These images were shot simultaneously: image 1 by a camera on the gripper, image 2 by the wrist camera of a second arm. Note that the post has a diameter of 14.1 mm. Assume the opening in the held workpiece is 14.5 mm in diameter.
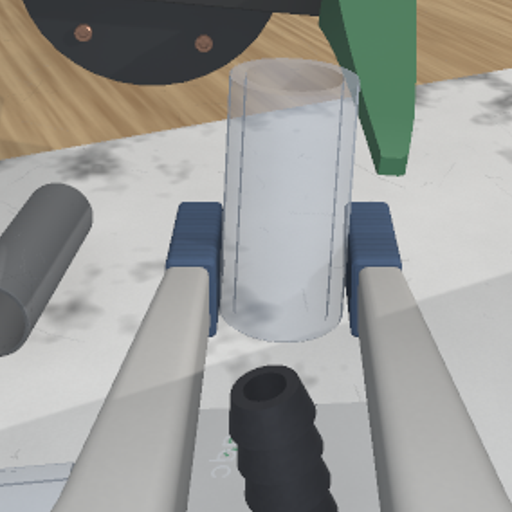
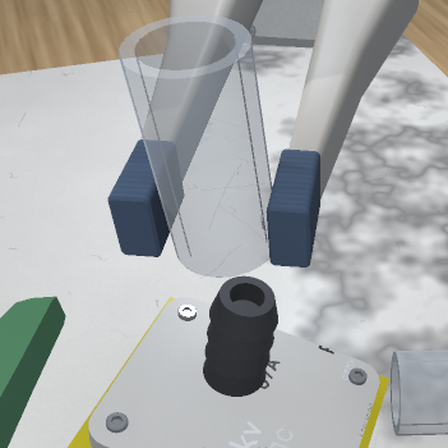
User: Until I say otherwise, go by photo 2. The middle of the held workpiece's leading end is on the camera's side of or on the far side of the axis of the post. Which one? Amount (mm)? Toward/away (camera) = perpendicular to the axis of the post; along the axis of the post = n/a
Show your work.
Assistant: Photo 2: leading end at [227, 242], post at [247, 295]
Photo 1: leading end at [280, 308], post at [264, 386]
Let g be the gap along the axis, d the offset away from photo 2's camera, and s the offset to the right in photo 2
s ≈ -5.1 mm
In photo 2 it looks 9.0 mm out along the axis: 0.69 g + 0.72 d + 0.02 s = 9.0
In photo 1 it looks 10.1 mm out along the axis: 0.83 g - 0.55 d + 0.05 s = 10.1
Solving: g = 12.8 mm, d = 0.4 mm
Answer: far side, 0.4 mm
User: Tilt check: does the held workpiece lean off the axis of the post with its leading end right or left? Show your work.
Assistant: Leading end at [227, 242]
30 mm back along its center line: [195, 90]
If it were straight, that would be at [246, 96]
The difference has a component of 51.4 px left
At about 6.78 px/mm, that's 51.4 / 6.78 = 7.6 mm
Its back end leans asin(7.6 / 30) = 15° that way, so its leading end points right
Answer: right
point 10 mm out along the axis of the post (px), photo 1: [251, 330]
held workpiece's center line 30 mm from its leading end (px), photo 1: [291, 122]
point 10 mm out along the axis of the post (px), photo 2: [253, 259]
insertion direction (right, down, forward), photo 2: [-0.23, 0.63, 0.75]
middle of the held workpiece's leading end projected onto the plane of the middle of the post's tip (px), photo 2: [221, 290]
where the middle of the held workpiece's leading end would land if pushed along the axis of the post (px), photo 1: [296, 381]
